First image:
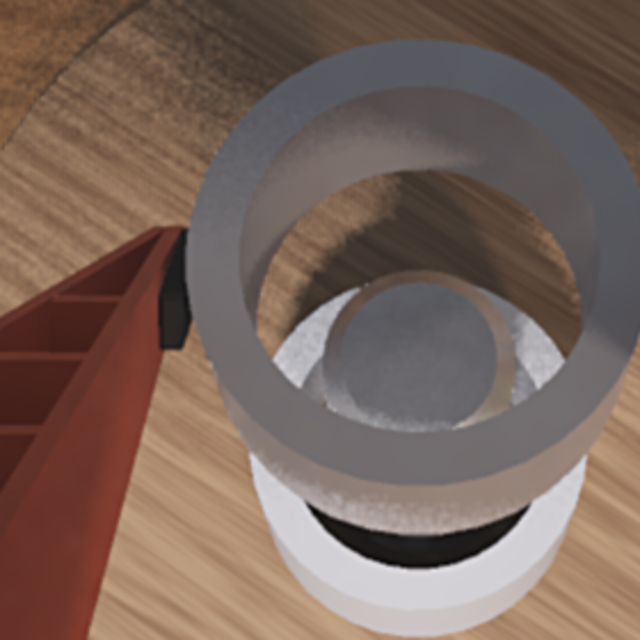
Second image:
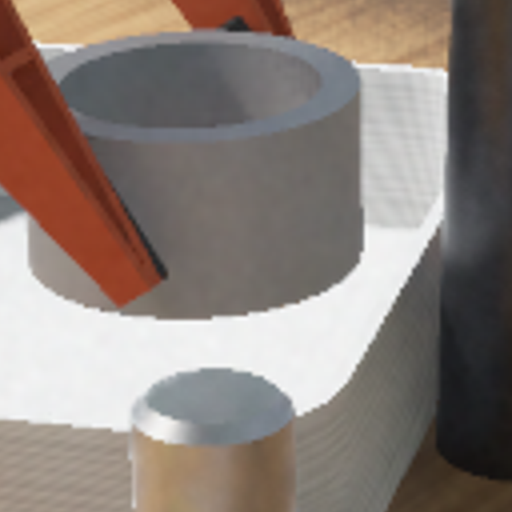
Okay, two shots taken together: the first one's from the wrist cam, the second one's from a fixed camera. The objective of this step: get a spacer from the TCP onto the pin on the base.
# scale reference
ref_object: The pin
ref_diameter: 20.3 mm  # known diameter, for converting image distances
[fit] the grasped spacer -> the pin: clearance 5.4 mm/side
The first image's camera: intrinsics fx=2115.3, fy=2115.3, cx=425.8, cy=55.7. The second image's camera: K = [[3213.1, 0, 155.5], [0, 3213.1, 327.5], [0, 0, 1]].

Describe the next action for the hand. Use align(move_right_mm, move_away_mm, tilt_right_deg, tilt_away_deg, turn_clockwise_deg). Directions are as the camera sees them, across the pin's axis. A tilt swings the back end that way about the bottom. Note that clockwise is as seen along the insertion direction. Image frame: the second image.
align(1.4, -0.7, 0, 0, 0)
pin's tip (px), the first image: (419, 357)
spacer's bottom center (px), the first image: (419, 322)
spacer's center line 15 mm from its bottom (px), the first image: (419, 276)
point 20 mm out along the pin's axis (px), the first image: (419, 301)
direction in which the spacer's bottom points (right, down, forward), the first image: [0.00, 0.39, 0.92]
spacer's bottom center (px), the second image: (195, 255)
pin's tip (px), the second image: (211, 395)
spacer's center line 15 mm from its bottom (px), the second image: (191, 137)
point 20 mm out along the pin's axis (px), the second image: (206, 243)
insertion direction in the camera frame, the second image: [0.03, 0.92, 0.40]
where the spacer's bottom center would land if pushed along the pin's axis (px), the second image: (200, 393)
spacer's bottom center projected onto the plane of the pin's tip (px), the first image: (419, 372)
